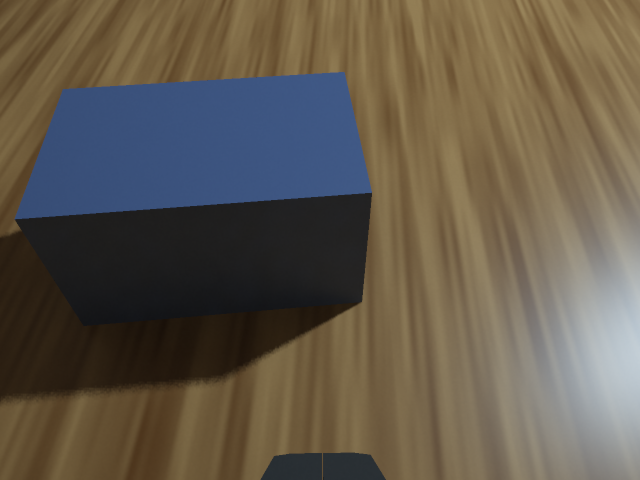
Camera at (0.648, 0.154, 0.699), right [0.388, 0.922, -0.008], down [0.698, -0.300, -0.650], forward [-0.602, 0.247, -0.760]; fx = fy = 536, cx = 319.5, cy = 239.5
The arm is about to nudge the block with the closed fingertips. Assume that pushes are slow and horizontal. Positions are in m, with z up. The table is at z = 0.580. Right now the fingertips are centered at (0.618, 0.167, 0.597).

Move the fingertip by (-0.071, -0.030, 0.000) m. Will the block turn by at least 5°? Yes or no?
Yes

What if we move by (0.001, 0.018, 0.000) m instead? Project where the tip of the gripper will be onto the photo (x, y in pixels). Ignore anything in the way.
(413, 429)
